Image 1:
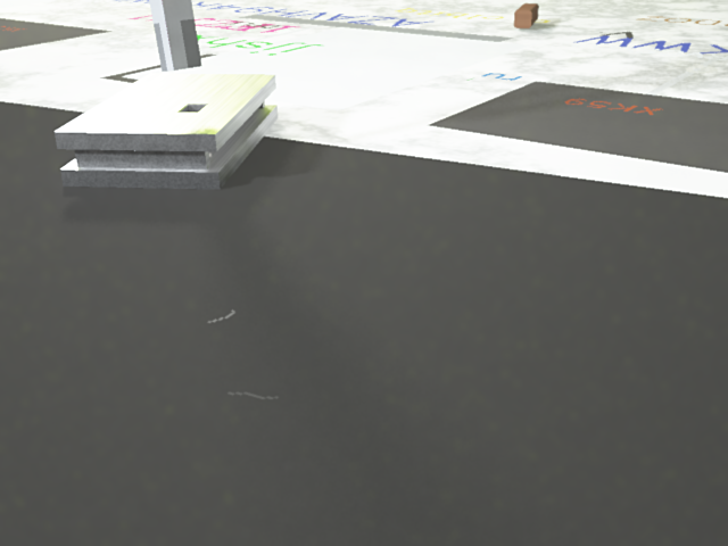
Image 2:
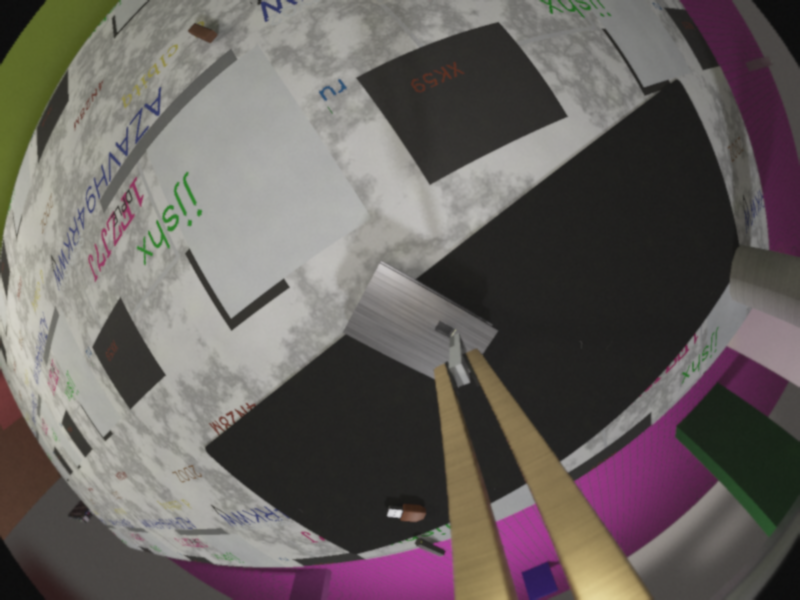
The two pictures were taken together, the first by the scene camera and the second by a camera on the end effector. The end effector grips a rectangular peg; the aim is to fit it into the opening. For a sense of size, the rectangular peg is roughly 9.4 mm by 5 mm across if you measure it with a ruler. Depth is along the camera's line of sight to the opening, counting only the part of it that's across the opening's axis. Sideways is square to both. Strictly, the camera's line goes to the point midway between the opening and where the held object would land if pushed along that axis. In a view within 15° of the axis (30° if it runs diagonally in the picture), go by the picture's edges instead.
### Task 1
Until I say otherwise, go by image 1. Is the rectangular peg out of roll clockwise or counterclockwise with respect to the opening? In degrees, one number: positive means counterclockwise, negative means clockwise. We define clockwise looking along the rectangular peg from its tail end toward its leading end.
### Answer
-33
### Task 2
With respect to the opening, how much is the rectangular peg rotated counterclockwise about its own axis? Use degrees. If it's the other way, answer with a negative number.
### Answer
-33
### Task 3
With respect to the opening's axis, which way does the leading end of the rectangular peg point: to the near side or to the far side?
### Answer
Near side
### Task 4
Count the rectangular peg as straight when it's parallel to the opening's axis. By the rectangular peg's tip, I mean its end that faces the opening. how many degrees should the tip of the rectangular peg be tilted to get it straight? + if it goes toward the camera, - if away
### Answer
-9°
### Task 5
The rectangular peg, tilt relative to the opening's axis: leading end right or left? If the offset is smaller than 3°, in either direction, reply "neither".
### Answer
Right
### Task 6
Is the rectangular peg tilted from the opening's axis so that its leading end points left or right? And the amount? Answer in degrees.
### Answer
Right, 4°
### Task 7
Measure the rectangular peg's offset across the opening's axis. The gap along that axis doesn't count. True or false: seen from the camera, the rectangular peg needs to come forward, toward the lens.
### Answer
False
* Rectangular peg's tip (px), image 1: [182, 69]
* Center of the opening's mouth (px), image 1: [192, 108]
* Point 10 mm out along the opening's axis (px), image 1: [189, 70]
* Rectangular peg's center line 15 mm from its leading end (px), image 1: [172, 9]
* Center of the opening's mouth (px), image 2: [445, 329]
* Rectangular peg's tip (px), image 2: [458, 343]
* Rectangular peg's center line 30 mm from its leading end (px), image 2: [459, 375]
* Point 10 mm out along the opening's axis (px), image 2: [448, 336]
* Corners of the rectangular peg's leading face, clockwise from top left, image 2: [449, 337], [459, 333], [466, 349], [456, 352]
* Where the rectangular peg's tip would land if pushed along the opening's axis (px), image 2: [453, 334]
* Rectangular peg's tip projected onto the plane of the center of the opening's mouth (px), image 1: [186, 113]
